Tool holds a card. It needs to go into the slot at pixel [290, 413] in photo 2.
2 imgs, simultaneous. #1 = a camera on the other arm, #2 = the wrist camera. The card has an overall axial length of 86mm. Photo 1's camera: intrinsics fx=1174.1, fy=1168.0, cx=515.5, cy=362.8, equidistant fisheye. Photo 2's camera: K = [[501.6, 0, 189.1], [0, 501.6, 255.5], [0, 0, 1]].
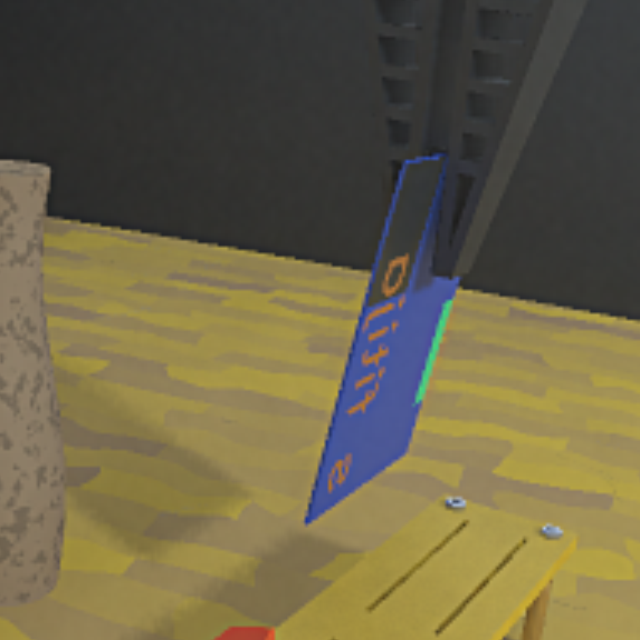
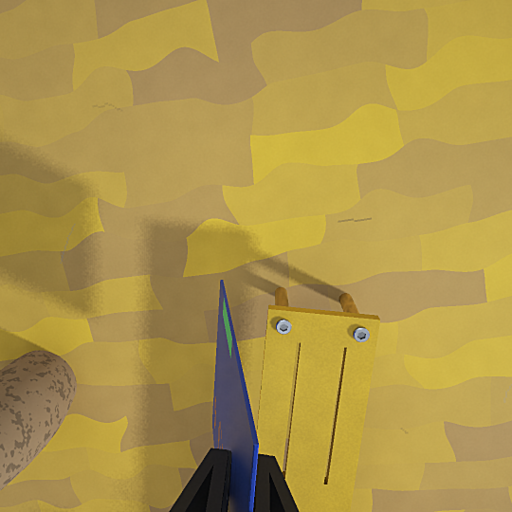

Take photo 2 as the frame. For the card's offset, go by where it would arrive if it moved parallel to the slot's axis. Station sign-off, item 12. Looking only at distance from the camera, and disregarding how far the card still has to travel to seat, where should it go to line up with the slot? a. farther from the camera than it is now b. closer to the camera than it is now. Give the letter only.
a
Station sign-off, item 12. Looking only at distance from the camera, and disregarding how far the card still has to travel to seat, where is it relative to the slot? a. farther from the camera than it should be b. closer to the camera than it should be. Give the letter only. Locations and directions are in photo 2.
b
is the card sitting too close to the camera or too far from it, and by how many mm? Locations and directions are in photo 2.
too close to the camera, 22 mm
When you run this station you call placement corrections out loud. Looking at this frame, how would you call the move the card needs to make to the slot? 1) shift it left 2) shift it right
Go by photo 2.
2
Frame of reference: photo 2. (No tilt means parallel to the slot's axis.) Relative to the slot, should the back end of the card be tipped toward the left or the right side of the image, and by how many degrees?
Toward the left side, 8.8 degrees
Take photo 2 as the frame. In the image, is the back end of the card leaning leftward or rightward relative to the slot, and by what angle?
Rightward, 8.8°
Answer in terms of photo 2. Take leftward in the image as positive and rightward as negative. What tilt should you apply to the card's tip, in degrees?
-8.8°
